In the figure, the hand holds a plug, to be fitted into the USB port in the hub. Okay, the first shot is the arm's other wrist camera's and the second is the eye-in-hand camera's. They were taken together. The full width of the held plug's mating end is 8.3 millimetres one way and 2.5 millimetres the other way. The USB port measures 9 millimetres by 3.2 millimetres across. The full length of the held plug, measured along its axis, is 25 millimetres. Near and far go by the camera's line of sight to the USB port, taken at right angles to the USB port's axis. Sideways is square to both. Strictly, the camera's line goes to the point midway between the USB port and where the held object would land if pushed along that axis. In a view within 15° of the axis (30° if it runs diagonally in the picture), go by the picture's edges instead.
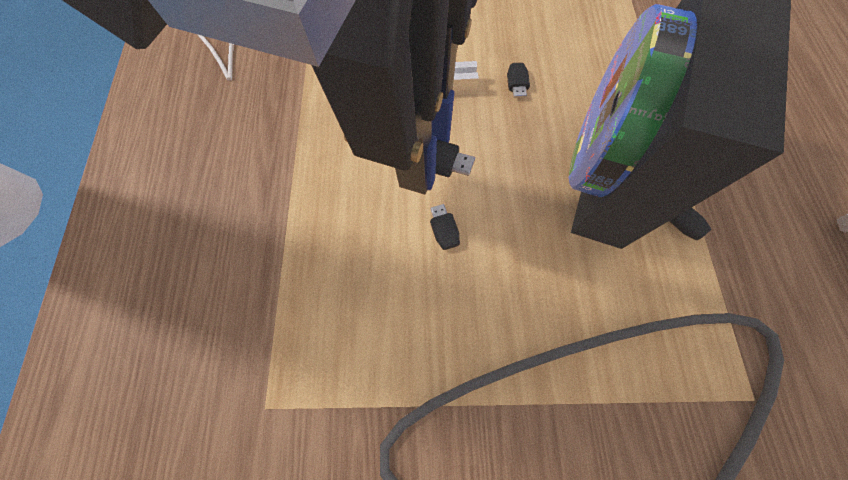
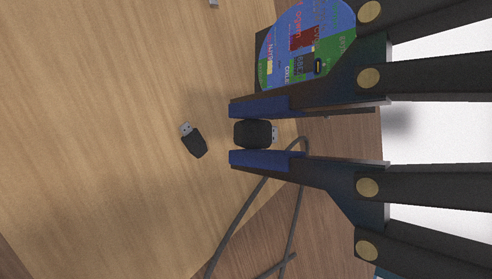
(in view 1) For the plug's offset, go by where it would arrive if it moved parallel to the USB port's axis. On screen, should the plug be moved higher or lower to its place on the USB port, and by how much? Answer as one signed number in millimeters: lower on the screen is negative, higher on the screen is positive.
+35.3 mm
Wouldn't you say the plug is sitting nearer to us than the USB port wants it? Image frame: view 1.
Yes
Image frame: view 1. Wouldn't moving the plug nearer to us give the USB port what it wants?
No
